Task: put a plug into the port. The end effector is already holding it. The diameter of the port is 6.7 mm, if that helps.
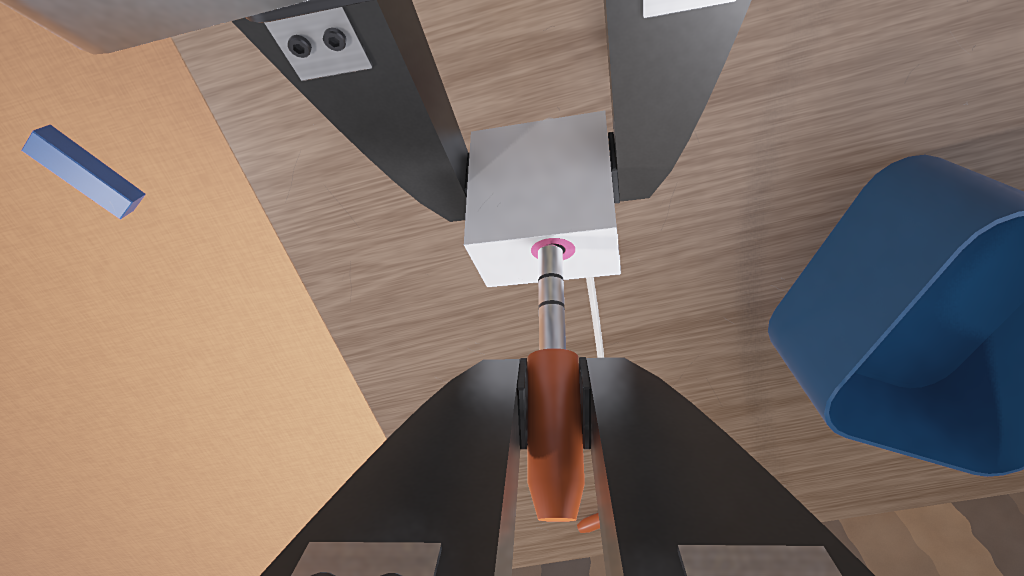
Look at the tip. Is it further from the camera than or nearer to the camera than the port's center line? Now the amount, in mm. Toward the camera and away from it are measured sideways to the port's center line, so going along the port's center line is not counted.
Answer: Nearer, 3.8 mm
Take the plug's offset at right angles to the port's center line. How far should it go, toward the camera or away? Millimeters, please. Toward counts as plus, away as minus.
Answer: -3.8 mm
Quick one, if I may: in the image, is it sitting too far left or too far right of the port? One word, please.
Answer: left
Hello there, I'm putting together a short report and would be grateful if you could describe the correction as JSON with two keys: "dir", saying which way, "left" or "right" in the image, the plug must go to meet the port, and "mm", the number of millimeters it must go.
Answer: {"dir": "right", "mm": 0.8}
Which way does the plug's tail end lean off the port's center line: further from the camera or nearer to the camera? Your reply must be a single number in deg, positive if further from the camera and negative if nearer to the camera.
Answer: 0.0
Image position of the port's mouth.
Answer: (553, 250)
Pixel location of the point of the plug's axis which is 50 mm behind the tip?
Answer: (555, 445)
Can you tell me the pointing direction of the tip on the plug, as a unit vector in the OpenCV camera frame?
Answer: [0.01, -0.88, 0.47]
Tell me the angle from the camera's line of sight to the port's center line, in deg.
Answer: 57.7°
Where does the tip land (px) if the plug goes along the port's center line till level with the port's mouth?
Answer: (549, 242)
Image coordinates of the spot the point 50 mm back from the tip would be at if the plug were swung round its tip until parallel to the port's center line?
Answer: (555, 445)
